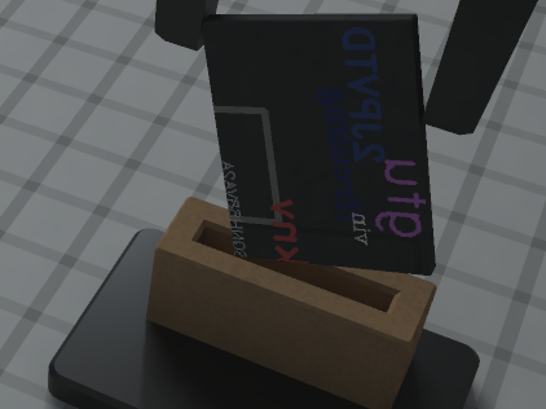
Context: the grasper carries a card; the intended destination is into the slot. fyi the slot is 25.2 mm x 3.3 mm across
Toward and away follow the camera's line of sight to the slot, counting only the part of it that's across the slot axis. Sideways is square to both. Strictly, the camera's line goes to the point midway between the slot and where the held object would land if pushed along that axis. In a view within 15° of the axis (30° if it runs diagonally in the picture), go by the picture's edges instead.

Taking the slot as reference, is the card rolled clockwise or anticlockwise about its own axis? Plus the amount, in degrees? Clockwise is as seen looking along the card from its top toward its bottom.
Clockwise, 1°
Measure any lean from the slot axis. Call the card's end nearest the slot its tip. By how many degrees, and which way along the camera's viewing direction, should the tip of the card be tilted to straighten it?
12° away from the camera
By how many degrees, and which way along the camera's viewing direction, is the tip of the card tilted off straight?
12° toward the camera
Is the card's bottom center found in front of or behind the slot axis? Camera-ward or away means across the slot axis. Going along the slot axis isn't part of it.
In front
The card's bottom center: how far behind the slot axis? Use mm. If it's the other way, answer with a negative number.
-4.6
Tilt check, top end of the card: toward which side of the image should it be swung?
Right
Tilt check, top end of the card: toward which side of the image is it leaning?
Left
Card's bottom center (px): x=332, y=262
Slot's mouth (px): x=294, y=265
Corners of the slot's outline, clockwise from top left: x=206, y=223, x=395, y=292, x=387, y=309, x=196, y=239
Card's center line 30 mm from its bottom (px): x=306, y=33
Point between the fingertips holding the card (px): x=311, y=78
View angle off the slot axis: 45°
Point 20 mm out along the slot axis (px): x=321, y=148
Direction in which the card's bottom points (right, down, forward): [0.22, 0.87, 0.43]
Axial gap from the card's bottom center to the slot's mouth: 6.7 mm
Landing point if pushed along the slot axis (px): x=322, y=298
